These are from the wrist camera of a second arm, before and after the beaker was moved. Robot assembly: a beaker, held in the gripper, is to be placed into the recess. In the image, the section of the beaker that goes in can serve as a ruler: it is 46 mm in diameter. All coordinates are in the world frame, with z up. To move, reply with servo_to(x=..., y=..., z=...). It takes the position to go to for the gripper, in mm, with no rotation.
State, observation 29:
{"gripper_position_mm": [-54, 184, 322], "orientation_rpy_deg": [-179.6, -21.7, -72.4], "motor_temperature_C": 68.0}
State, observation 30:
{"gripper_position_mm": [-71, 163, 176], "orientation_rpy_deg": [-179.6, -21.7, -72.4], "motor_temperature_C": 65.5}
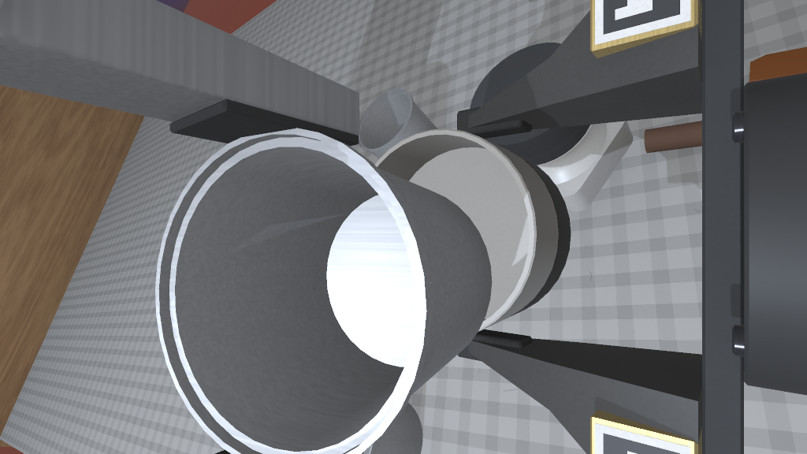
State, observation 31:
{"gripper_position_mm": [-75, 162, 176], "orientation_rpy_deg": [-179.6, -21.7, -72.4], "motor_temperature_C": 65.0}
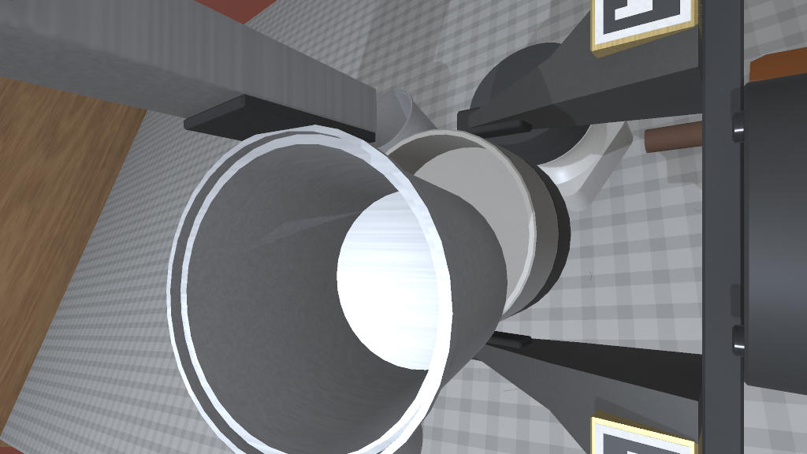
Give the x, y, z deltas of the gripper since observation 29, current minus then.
[-21, -22, -146]
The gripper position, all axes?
[-75, 162, 176]
